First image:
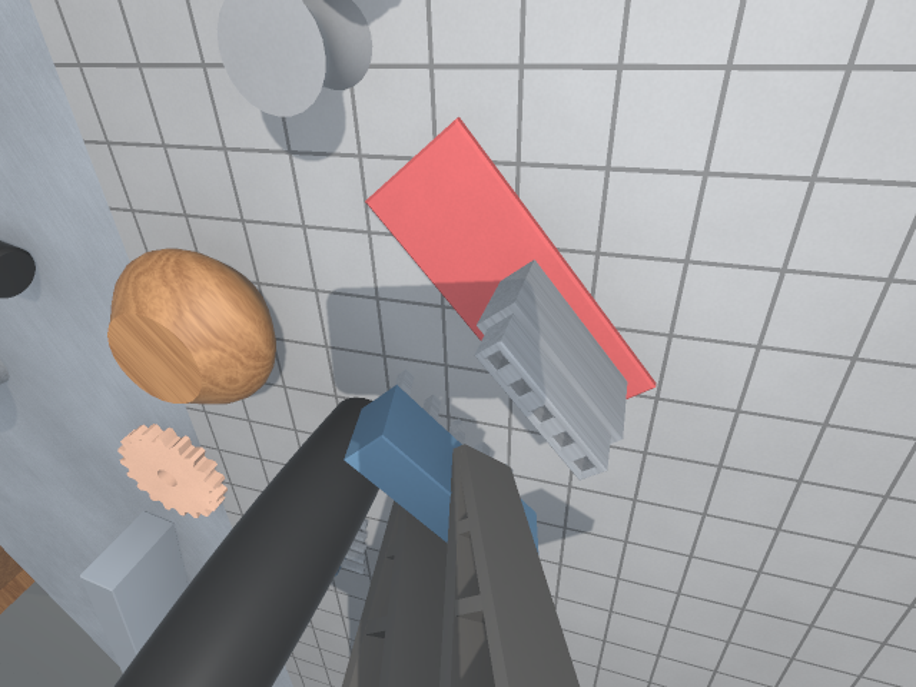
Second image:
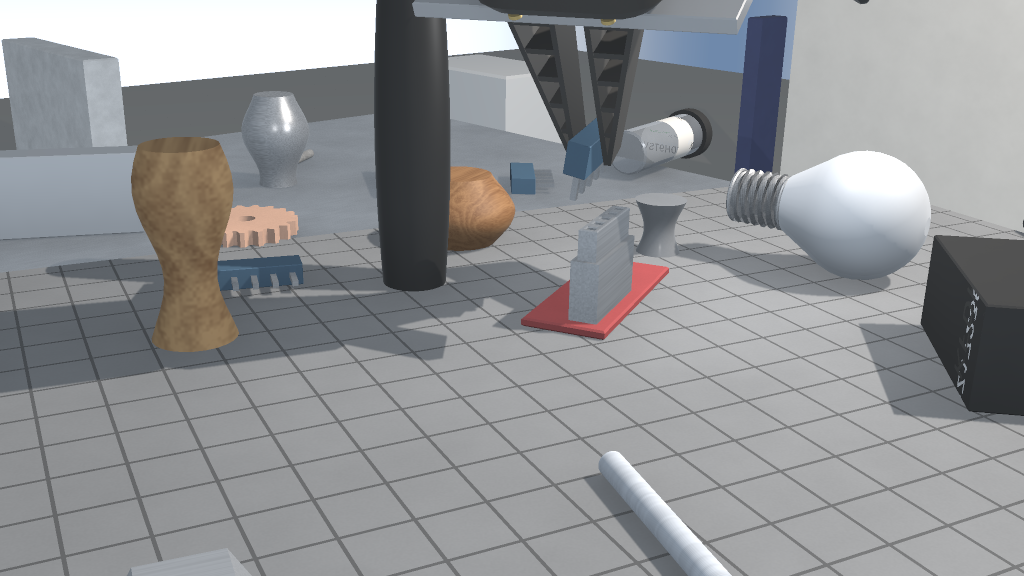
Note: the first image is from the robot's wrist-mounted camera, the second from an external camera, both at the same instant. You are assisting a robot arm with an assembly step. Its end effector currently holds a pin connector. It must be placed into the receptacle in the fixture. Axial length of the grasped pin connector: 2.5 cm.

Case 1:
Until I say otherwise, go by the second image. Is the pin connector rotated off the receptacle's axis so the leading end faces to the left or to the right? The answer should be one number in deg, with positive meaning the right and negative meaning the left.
-7

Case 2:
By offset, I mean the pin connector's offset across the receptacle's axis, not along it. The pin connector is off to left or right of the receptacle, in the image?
Left

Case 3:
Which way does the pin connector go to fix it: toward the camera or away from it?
Toward the camera, 14.6 mm.

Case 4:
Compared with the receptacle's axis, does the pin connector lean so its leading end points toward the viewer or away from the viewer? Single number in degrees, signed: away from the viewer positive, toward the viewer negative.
11

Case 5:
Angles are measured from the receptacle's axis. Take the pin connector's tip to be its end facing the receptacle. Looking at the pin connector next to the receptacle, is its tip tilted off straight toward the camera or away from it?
Its tip is tilted off away from the camera.
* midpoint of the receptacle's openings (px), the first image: (542, 415)
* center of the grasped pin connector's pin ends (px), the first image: (458, 424)
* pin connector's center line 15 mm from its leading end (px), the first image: (452, 477)
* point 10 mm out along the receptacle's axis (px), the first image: (533, 446)
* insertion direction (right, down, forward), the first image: [0.30, -0.52, 0.80]
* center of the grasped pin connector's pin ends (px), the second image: (587, 185)
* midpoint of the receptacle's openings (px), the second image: (605, 217)
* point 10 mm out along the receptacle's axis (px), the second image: (606, 192)
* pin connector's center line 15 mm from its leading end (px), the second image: (594, 150)
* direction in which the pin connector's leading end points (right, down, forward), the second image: [-0.13, 0.85, 0.51]
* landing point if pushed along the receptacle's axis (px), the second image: (586, 207)
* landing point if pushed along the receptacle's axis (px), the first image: (470, 398)

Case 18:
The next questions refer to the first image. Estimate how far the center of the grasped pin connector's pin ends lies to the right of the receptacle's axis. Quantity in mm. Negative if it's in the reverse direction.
-16.1

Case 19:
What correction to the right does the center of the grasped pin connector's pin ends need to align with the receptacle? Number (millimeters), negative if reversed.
16.1

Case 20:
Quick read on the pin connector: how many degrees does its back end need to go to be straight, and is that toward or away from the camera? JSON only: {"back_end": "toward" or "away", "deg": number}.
{"back_end": "away", "deg": 4}
